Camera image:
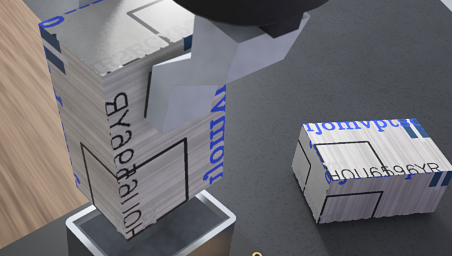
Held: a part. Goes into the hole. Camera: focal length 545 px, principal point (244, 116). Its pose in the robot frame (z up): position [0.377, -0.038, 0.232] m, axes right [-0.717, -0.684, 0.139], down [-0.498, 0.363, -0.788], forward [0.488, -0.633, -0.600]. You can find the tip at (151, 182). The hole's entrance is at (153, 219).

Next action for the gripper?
Swing the part's upper end 5 degrees to the right and 4 degrees away from the viewer, pivoting on its tip. Move the part 1.9 mm to the right and 1.5 mm toward the viewer. Then guide it straight in.

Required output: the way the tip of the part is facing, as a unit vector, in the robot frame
[-0.01, -0.12, -0.99]

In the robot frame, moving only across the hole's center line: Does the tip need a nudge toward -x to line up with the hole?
Yes

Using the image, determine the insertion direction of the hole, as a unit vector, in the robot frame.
[0.00, 0.00, -1.00]

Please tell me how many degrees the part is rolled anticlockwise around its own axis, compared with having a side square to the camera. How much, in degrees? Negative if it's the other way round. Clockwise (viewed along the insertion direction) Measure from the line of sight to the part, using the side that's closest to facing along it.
+33

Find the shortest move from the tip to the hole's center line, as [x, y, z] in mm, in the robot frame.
[-2.4, -0.5, 0.0]

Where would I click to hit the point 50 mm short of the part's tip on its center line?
(142, 89)

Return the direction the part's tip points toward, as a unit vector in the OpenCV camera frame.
[-0.05, 0.74, 0.67]

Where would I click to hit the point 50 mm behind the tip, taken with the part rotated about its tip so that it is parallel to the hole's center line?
(156, 83)

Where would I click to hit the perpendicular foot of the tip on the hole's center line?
(155, 184)

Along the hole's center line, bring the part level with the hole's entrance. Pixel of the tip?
(149, 217)

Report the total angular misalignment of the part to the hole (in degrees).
7 degrees
